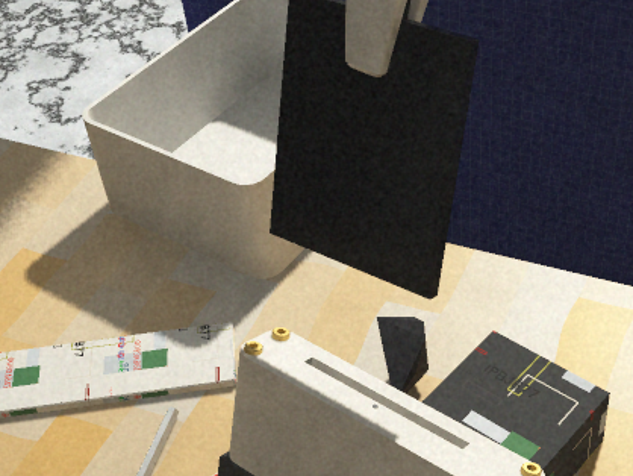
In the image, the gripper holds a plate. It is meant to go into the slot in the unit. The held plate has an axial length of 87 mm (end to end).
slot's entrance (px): (384, 401)
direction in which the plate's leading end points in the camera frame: [-0.13, 0.87, 0.47]
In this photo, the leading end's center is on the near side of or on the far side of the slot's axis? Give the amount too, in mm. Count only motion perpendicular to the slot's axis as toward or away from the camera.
far side, 20.4 mm
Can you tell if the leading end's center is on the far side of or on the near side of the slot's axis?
far side
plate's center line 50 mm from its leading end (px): (366, 126)
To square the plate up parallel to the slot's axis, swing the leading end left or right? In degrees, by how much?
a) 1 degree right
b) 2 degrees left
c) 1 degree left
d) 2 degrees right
b
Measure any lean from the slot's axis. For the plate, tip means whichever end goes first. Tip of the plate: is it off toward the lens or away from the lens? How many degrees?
Toward the lens, 2°
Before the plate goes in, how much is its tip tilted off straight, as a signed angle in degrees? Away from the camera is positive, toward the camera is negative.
-2°
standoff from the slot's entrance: 40.8 mm
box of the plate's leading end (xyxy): [269, 230, 437, 300]
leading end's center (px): (350, 263)
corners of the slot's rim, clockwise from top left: (303, 361), (312, 356), (470, 443), (462, 449)
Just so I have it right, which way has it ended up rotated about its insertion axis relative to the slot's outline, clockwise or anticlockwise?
Anticlockwise
